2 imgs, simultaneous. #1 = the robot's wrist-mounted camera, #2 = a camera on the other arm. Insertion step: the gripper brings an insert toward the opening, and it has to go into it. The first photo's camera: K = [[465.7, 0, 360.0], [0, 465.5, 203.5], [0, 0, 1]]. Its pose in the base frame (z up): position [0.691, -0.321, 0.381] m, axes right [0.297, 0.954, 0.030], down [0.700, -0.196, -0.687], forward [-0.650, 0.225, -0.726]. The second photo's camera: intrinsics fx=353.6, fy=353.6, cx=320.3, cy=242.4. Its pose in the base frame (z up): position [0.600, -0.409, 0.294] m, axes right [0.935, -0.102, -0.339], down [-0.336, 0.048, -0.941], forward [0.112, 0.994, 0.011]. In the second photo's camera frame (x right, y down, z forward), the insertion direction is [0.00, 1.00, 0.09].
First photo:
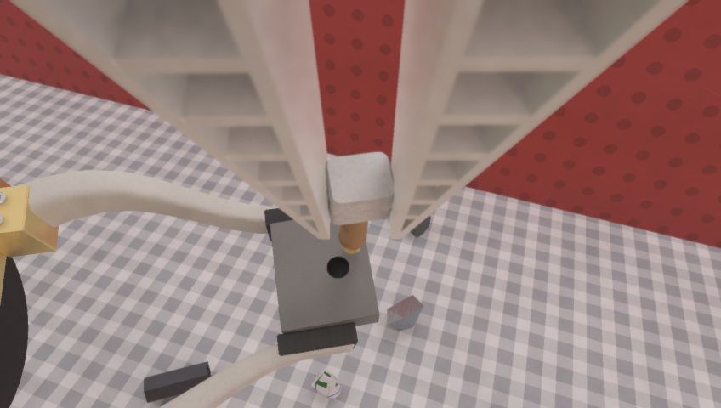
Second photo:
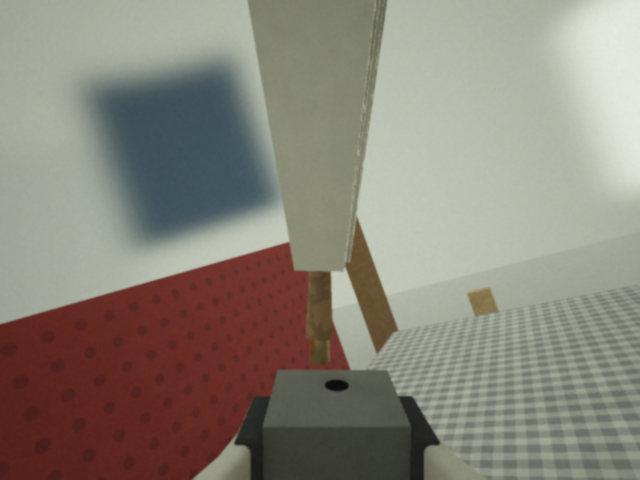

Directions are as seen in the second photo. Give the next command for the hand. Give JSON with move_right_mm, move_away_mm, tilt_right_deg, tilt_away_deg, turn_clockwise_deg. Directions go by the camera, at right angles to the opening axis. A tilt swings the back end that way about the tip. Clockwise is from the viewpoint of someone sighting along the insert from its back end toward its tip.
{"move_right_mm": 5.6, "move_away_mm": -5.5, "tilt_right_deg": 0, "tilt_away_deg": -4, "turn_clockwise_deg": 0}
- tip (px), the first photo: (351, 244)
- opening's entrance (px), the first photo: (338, 267)
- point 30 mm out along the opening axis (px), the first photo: (332, 238)
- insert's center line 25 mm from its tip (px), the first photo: (355, 216)
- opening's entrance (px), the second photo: (336, 385)
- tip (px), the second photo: (319, 361)
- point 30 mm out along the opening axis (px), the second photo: (337, 290)
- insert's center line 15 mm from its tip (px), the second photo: (319, 315)
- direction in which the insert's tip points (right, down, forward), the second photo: [-0.01, 1.00, 0.02]
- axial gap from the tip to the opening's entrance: 5.3 mm
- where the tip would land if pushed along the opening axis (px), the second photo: (319, 376)
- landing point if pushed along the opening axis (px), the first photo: (351, 249)
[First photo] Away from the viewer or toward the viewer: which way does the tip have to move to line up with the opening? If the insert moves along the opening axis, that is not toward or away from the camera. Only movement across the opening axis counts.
toward
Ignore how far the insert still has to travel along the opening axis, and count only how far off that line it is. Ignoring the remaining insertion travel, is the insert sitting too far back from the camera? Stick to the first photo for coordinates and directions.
Yes.
